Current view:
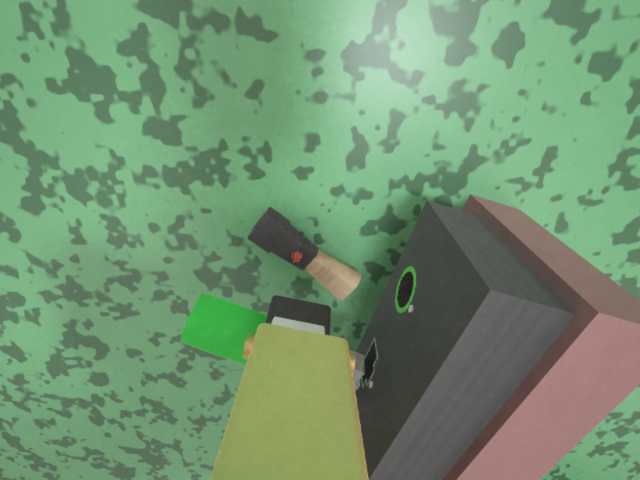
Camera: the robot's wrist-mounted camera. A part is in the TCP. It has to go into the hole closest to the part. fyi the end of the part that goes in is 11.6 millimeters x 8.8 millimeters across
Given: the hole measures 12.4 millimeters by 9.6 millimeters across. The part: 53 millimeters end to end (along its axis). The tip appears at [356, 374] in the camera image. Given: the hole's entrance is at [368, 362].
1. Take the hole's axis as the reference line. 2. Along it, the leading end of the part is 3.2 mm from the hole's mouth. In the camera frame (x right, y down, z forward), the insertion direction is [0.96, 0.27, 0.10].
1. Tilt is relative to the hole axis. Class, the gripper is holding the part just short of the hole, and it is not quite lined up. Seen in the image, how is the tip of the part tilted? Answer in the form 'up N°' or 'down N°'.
down 5°

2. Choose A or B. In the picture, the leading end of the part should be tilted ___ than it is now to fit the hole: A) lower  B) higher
B

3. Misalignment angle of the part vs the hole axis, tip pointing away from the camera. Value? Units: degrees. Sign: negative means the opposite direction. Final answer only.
5

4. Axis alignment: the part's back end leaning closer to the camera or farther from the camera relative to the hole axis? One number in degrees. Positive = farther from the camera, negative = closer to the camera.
-5
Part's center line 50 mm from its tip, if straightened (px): [197, 336]
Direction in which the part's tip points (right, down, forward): [0.91, 0.38, 0.15]
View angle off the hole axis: 72 degrees
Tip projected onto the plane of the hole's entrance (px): [365, 377]
